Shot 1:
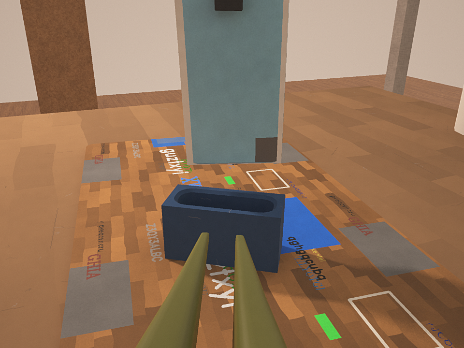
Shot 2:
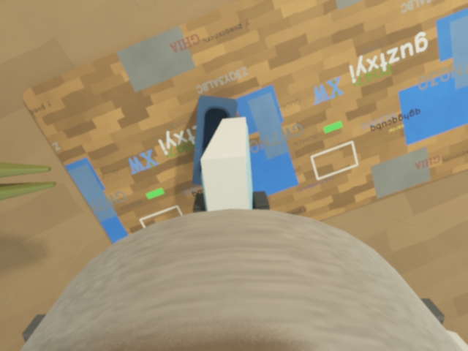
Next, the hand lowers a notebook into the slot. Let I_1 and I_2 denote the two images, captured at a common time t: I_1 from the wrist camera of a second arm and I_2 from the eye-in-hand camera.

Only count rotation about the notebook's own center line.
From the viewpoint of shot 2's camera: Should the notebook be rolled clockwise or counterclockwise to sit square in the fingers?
Clockwise
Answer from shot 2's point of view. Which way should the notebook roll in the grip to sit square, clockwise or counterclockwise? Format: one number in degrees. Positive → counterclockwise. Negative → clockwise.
-4
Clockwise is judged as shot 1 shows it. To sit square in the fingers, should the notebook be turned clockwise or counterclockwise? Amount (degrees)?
4° clockwise
